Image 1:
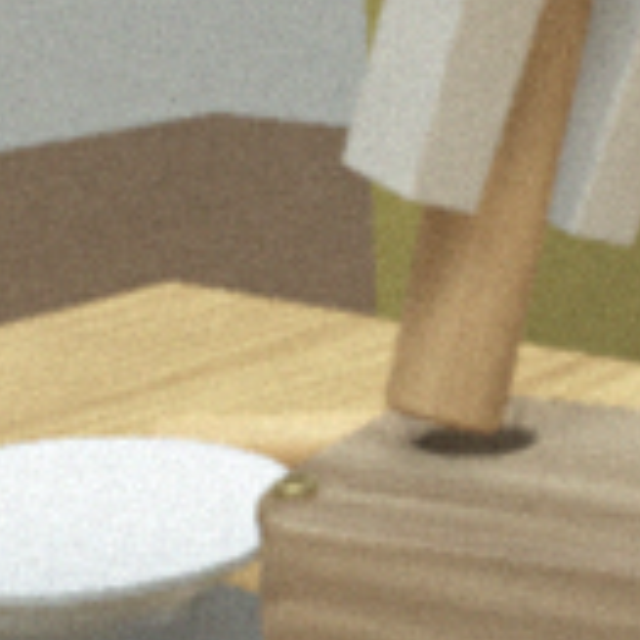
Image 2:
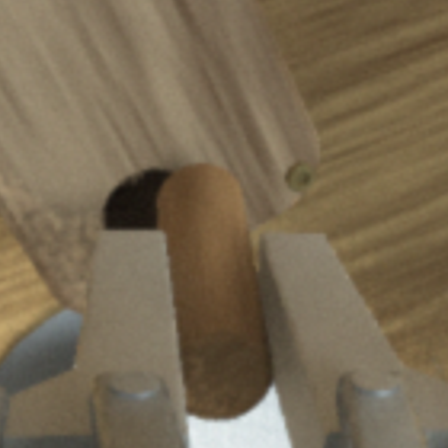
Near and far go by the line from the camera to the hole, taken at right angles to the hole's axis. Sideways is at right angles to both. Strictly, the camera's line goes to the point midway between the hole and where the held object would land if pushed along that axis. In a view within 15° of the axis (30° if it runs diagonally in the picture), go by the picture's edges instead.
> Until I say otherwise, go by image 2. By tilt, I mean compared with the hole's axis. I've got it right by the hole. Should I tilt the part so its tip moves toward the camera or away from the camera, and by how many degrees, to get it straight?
Tip toward the camera, 10°
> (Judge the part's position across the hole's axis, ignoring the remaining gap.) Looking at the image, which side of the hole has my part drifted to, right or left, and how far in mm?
Right, 7.2 mm
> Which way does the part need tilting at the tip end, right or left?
Left
